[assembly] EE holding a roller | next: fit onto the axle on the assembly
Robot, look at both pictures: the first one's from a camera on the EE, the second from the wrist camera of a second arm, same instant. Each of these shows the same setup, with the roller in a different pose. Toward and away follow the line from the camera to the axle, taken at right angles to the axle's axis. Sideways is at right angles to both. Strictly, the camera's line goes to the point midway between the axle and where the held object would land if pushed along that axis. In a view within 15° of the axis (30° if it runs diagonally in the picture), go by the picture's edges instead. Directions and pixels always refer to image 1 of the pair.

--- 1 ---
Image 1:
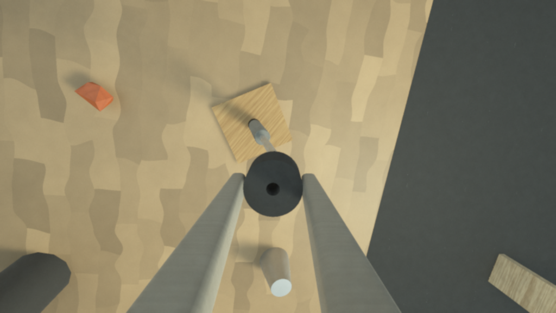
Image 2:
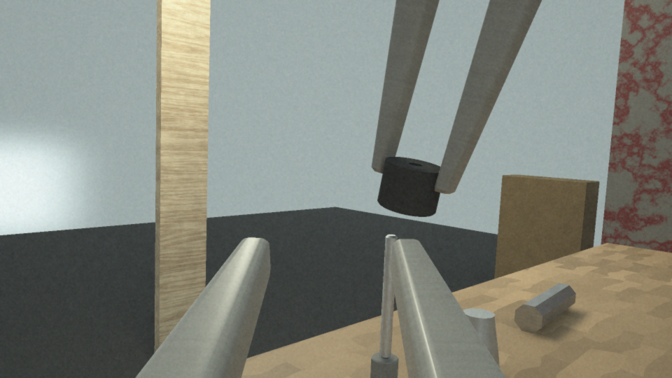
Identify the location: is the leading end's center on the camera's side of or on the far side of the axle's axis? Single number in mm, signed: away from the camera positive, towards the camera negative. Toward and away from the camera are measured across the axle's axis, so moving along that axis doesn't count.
+4.7
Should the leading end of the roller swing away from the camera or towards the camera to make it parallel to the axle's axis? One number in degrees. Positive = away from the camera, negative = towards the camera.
-8
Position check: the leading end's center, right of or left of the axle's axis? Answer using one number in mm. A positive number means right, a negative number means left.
-6.2
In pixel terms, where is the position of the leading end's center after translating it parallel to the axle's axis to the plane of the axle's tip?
(270, 168)

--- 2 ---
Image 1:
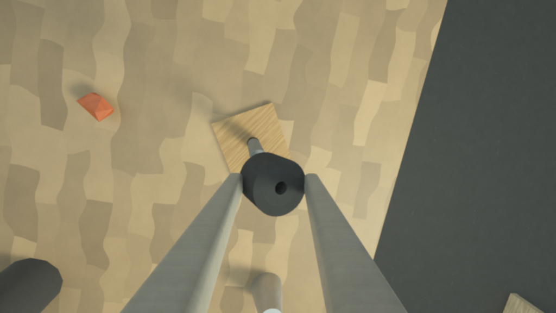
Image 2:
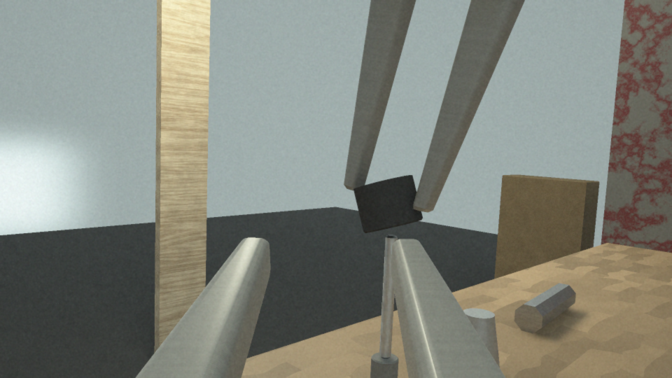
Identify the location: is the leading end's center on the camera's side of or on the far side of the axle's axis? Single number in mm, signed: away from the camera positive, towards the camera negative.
-3.5
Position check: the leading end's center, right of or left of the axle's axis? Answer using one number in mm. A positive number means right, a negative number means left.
-1.2
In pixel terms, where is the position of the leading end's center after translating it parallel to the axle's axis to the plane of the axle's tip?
(262, 174)

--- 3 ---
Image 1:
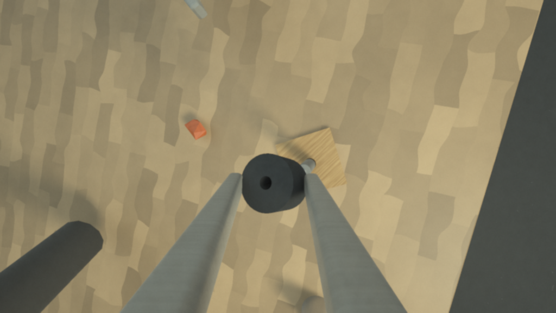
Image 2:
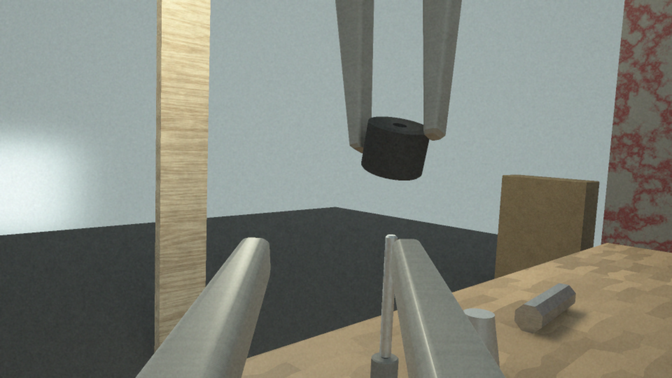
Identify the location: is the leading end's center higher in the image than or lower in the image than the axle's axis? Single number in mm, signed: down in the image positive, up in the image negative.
-4.5
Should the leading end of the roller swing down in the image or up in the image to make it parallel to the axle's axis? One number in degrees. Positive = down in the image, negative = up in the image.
-10
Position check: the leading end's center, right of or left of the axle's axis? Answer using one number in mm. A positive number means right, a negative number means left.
0.0
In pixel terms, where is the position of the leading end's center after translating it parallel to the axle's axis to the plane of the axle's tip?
(292, 175)

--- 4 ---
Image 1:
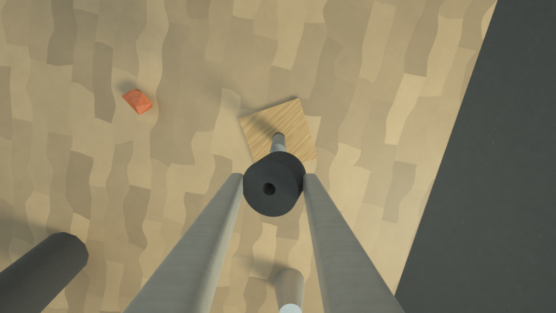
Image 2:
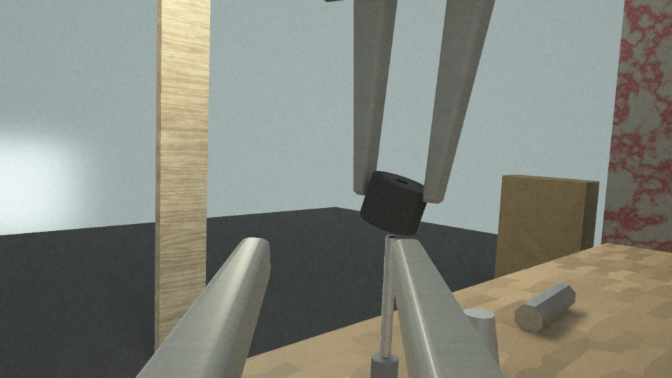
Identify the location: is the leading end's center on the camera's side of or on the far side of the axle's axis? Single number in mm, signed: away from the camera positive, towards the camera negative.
-0.1
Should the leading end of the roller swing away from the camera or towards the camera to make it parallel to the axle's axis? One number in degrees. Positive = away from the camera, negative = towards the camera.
+1
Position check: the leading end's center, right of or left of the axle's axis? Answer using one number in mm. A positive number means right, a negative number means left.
+2.6
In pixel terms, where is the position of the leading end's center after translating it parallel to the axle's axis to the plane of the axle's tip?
(281, 172)

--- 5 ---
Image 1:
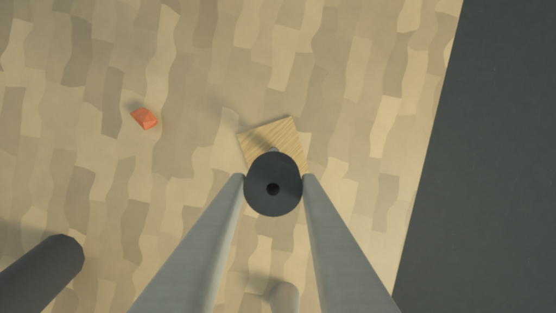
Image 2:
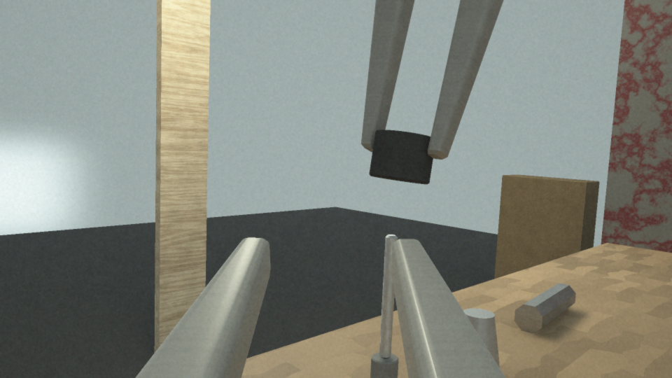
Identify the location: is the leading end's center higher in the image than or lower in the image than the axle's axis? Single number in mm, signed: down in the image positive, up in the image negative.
+0.7
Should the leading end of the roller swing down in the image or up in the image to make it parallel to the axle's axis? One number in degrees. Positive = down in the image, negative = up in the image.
+7
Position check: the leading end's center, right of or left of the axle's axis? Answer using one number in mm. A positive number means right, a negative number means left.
-1.9
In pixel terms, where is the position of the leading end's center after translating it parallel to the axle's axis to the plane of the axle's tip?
(273, 169)

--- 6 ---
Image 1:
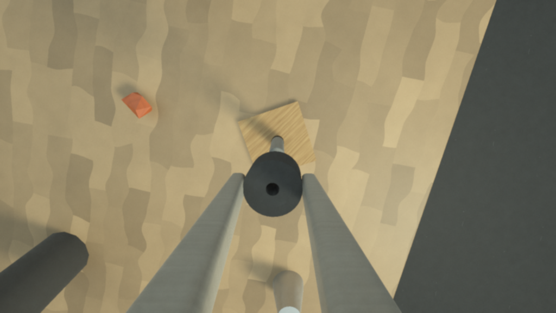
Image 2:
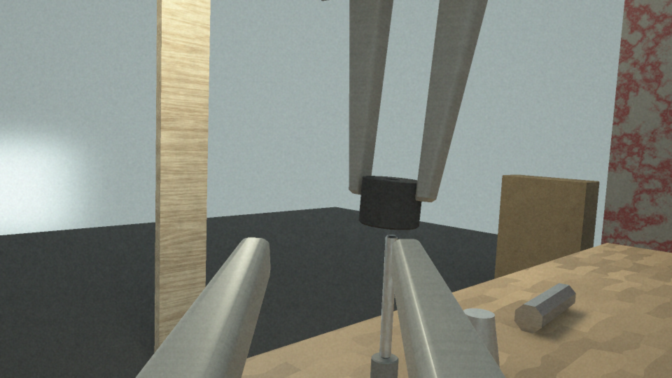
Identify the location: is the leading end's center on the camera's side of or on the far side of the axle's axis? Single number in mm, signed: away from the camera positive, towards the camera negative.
-2.8
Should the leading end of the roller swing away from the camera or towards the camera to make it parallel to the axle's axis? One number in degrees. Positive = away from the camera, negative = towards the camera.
+1
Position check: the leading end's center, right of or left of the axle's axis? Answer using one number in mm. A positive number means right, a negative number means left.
+0.3
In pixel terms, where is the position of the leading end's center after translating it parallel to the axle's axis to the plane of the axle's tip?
(275, 173)
